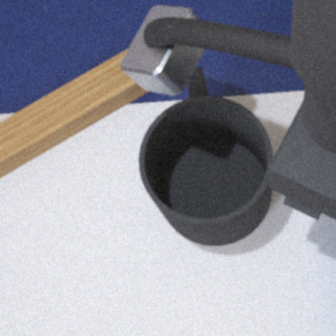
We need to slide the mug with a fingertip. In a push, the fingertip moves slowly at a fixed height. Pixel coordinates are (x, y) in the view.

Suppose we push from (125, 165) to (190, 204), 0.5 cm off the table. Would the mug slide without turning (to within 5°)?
No
